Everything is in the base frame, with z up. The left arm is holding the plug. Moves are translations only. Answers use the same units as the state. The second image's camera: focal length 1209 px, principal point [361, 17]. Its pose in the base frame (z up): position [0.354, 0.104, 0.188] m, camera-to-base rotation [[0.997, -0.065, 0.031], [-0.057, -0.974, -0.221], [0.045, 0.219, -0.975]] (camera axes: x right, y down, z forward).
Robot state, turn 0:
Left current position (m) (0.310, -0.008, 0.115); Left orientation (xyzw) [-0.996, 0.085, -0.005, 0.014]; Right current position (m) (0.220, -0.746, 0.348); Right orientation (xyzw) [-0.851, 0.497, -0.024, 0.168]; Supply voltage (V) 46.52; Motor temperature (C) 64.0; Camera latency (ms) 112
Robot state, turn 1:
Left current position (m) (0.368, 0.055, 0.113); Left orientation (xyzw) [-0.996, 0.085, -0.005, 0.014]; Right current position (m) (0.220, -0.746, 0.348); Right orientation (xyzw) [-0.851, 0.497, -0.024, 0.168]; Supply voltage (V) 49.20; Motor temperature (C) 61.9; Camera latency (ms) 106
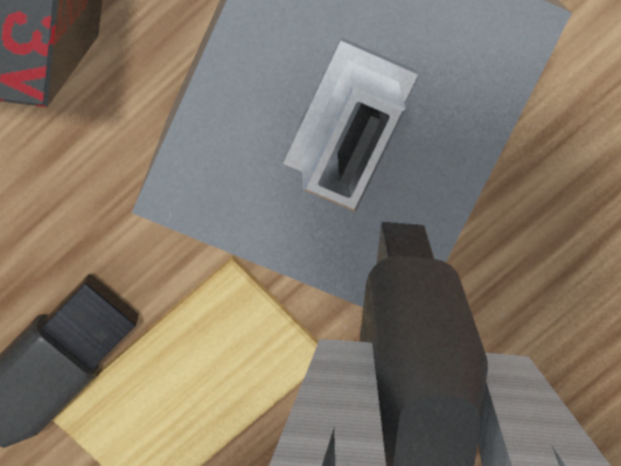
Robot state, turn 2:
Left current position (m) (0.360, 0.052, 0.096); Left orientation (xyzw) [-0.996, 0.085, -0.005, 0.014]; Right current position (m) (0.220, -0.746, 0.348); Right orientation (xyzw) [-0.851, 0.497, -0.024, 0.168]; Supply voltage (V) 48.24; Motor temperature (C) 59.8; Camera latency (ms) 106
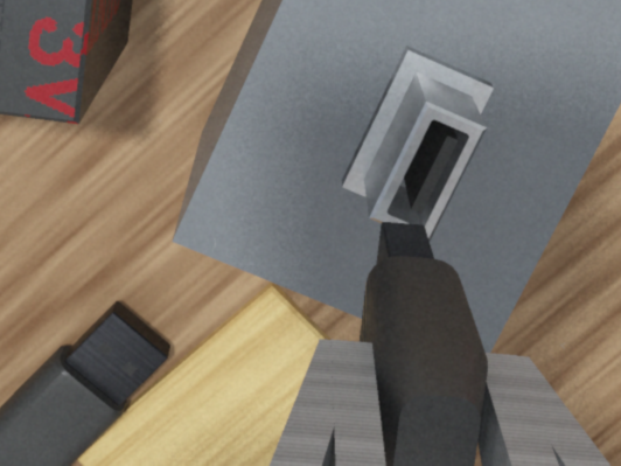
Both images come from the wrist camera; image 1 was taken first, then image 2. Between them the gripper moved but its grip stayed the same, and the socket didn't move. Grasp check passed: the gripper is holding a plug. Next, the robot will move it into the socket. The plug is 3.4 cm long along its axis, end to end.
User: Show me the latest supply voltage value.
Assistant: 48.24 V
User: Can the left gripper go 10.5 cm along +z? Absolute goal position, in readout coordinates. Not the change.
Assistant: (0.360, 0.052, 0.201)
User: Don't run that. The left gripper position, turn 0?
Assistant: (0.310, -0.008, 0.115)
